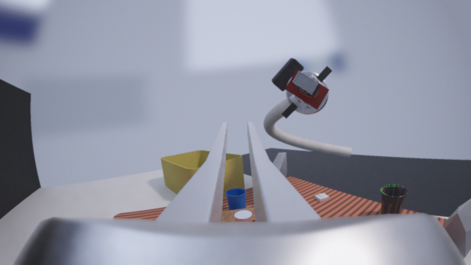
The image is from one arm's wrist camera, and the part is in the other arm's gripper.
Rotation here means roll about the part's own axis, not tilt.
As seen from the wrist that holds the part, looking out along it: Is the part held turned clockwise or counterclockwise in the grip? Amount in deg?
12.5° clockwise
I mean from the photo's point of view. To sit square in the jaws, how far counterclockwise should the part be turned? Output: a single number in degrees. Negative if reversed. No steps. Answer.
-12.5
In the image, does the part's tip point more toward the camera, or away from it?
toward
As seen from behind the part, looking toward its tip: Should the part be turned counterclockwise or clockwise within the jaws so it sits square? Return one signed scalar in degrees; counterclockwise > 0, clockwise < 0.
12.5
